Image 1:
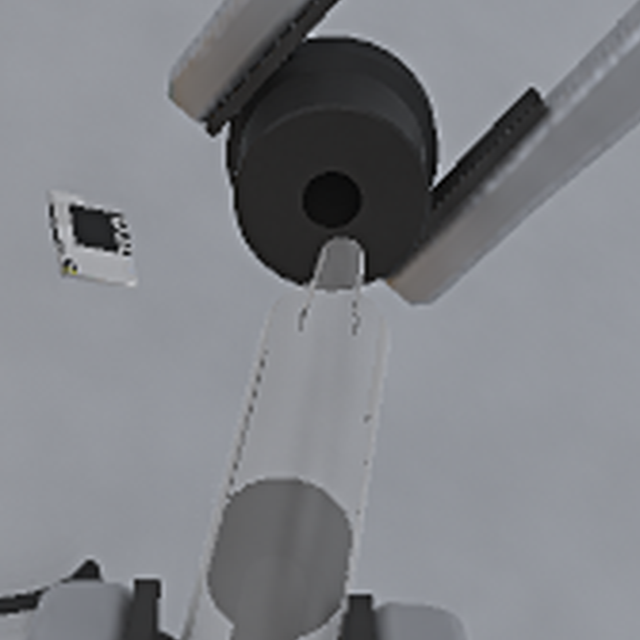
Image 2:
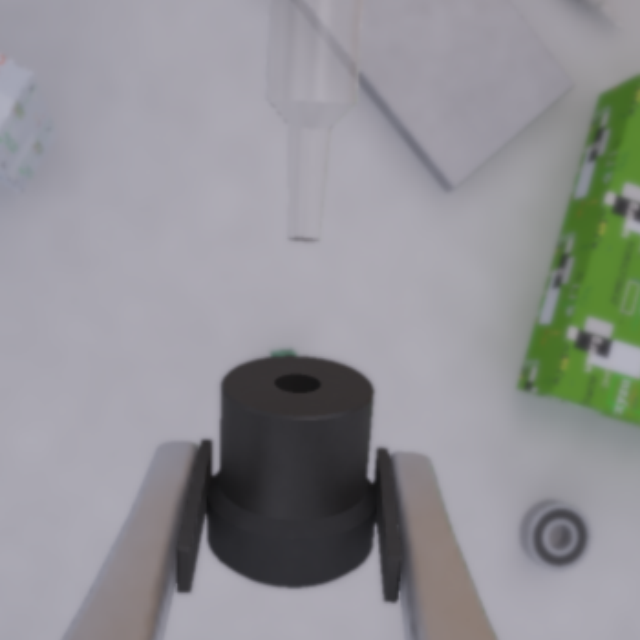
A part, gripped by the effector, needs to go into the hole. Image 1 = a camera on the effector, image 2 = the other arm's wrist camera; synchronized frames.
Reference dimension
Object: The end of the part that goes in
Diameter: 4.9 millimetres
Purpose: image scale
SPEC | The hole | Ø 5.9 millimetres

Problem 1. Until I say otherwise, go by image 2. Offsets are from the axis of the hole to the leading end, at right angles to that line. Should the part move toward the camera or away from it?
away
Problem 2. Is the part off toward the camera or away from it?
toward
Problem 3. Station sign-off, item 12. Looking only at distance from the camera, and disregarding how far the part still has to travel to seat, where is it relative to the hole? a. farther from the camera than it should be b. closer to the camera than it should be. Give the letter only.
b
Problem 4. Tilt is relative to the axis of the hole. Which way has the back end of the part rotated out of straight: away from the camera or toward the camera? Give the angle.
Away from the camera, 8°
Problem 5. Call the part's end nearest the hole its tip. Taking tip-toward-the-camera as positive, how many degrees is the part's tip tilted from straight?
8 degrees
